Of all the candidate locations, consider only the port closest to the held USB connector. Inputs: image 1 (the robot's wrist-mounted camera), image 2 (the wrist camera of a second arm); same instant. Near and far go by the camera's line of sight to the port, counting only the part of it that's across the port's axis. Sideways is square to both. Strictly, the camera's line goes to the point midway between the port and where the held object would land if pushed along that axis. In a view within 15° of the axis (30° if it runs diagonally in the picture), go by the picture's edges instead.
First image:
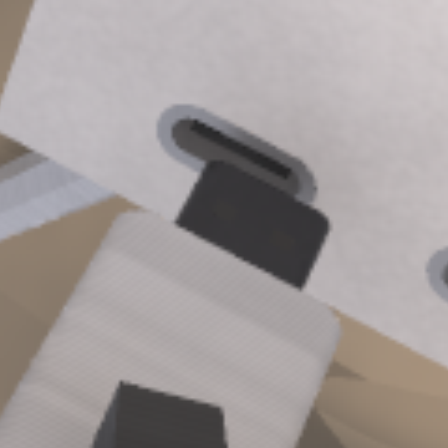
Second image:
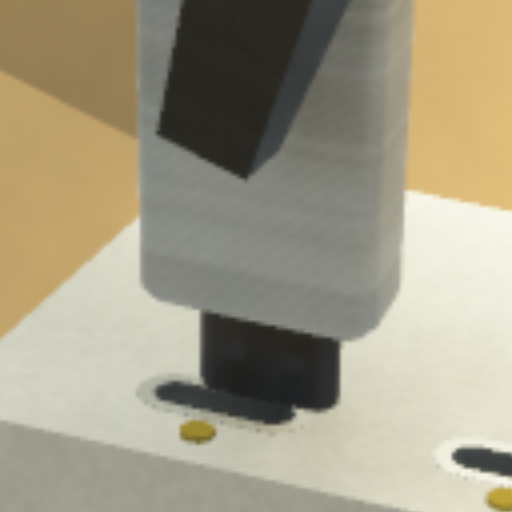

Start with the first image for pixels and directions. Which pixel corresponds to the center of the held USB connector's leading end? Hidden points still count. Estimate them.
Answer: x=268, y=195
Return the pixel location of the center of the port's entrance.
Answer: x=235, y=158
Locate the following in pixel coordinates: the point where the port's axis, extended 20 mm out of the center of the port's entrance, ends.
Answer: x=100, y=406
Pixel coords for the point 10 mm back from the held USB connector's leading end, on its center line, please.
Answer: x=201, y=329
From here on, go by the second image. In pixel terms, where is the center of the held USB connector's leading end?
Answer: x=269, y=391
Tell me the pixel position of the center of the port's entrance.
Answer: x=224, y=403
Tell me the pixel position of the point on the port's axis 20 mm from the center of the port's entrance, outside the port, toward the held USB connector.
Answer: x=245, y=87
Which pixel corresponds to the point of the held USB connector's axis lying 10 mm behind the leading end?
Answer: x=272, y=248
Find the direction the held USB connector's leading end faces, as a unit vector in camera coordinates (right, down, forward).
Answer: [-0.10, 0.85, 0.53]
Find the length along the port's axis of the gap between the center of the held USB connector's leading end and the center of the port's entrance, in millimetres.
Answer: 1.5
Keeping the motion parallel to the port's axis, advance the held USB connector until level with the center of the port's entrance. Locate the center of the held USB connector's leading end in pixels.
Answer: x=268, y=413
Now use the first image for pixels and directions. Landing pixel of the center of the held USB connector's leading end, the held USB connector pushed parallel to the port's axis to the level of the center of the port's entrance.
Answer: x=276, y=180
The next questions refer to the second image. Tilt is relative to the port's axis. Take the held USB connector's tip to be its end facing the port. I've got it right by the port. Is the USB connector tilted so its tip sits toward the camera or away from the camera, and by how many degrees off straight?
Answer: Tip away from the camera, 8°
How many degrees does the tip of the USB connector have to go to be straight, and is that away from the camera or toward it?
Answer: 8°, toward the camera
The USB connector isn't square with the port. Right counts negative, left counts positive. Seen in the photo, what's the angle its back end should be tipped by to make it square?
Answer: -3°
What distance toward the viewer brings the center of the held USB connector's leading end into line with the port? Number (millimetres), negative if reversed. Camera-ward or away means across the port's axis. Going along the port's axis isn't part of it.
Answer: -0.9
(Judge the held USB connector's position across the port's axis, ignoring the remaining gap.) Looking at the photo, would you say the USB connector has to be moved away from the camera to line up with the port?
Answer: Yes
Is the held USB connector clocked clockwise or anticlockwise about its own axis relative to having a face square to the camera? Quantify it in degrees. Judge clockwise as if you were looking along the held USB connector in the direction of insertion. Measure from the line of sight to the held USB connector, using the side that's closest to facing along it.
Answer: 20° clockwise
